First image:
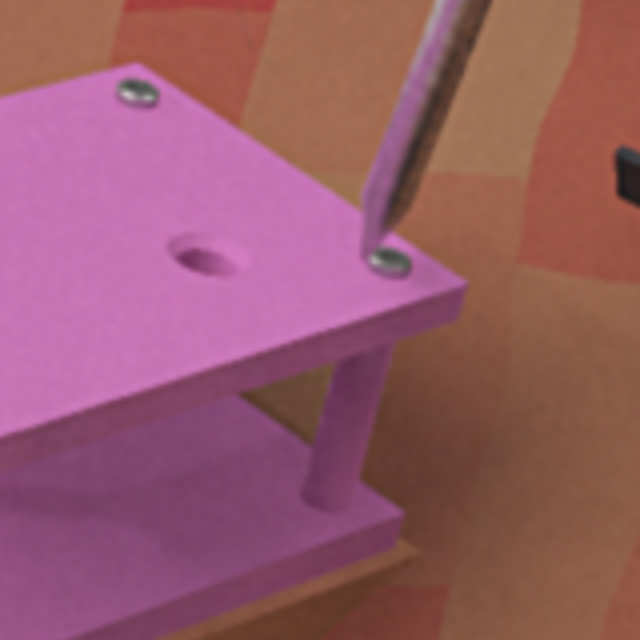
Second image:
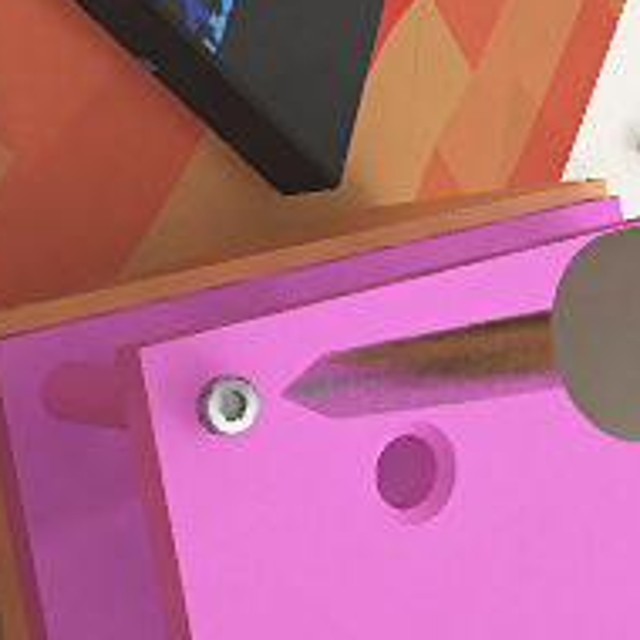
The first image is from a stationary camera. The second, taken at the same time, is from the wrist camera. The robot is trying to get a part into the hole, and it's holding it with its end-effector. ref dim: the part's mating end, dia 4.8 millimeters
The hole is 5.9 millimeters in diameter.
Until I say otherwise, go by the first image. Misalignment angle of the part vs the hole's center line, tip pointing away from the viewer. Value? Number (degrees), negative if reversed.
+5
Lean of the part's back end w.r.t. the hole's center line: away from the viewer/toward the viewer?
toward
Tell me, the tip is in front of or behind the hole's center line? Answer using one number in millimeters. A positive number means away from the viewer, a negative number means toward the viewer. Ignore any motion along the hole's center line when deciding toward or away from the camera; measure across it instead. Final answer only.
+3
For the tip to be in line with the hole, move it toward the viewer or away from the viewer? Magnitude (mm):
3 mm toward
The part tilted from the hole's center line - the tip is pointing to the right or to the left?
left
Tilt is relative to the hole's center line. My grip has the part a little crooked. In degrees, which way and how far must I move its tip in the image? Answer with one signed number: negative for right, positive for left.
-5°
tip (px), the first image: [363, 260]
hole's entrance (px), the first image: [209, 254]
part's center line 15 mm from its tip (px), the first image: [413, 131]
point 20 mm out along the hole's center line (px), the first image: [257, 67]
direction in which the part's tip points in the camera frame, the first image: [-0.35, 0.83, 0.42]
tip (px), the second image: [285, 393]
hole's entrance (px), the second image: [414, 473]
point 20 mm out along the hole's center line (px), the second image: [579, 493]
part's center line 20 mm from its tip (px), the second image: [442, 367]
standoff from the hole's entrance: 2 mm
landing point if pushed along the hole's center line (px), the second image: [272, 392]
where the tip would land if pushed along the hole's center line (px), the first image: [359, 276]
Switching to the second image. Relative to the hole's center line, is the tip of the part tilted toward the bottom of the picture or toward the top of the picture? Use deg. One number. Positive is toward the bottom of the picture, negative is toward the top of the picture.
+7
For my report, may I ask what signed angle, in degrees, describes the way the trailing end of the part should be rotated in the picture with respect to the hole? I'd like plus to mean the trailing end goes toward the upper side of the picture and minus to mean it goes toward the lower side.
-7°
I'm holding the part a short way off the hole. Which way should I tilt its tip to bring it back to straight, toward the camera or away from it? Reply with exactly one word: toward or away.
toward
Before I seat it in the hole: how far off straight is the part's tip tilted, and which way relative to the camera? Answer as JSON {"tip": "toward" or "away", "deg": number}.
{"tip": "away", "deg": 2}
